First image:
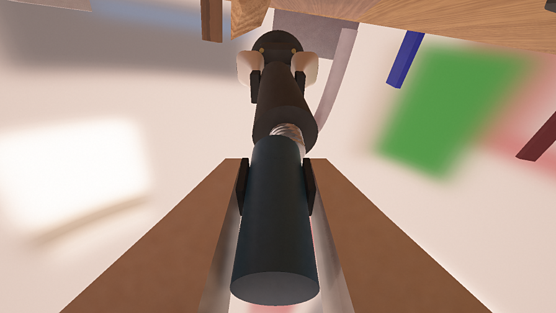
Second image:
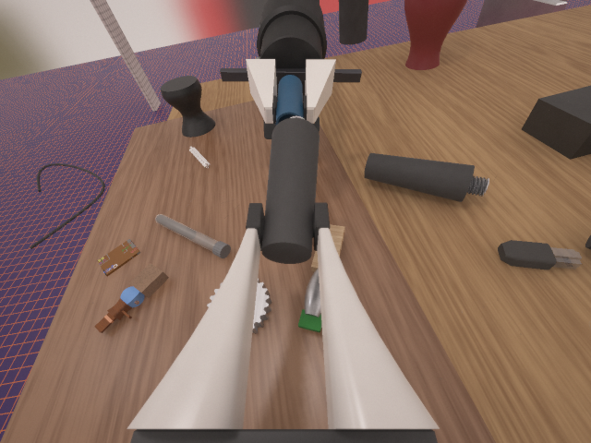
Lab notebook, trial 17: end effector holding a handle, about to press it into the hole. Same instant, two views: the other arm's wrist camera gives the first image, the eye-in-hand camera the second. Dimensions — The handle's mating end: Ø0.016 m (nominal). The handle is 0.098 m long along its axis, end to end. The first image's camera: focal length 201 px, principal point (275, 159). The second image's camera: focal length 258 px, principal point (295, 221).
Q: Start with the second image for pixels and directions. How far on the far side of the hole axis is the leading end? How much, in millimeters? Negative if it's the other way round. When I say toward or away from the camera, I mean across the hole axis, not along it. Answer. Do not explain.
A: -1
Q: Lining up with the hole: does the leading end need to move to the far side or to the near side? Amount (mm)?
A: 1 mm to the far side
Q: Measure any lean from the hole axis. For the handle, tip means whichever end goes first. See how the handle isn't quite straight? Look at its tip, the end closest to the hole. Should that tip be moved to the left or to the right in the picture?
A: Left
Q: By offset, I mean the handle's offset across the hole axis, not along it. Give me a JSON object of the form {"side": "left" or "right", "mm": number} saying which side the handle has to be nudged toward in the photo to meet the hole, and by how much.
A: {"side": "left", "mm": 5}
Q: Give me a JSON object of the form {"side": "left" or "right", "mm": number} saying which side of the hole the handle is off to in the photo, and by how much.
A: {"side": "right", "mm": 5}
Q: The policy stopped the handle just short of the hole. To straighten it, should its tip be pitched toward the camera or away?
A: Its tip should be pitched away from the camera.
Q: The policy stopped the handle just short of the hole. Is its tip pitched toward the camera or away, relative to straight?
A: Its tip is pitched toward the camera.
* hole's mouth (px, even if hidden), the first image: (276, 155)
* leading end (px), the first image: (287, 154)
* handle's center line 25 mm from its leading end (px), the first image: (283, 124)
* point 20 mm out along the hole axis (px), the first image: (276, 130)
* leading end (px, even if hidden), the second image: (296, 125)
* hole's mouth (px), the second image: (289, 124)
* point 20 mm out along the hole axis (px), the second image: (289, 143)
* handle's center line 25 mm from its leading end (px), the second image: (294, 150)
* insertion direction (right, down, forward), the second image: [0.00, -0.83, 0.56]
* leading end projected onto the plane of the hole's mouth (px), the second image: (296, 123)
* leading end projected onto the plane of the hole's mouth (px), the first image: (288, 157)
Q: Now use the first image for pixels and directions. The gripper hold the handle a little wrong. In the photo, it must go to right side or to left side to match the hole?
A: Left side
